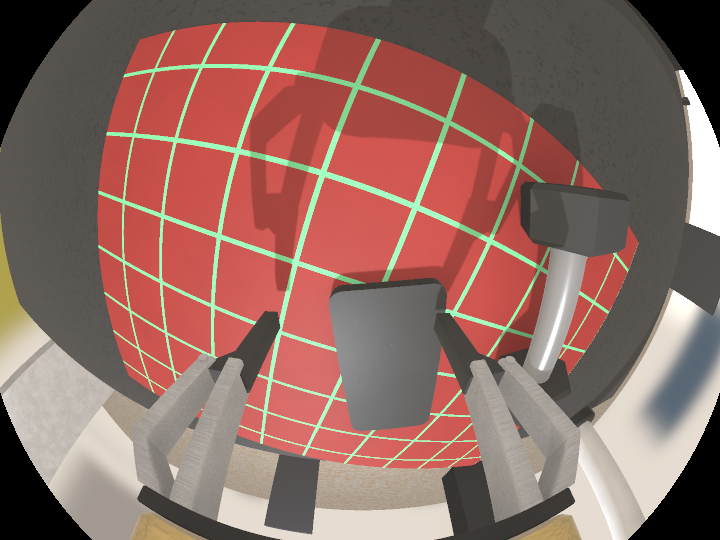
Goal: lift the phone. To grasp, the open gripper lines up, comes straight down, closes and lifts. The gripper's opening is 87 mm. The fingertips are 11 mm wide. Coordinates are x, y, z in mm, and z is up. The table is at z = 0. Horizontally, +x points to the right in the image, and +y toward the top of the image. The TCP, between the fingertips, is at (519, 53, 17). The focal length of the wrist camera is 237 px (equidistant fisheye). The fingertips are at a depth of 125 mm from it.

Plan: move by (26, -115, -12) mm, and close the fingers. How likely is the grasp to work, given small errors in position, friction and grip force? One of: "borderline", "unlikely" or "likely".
borderline
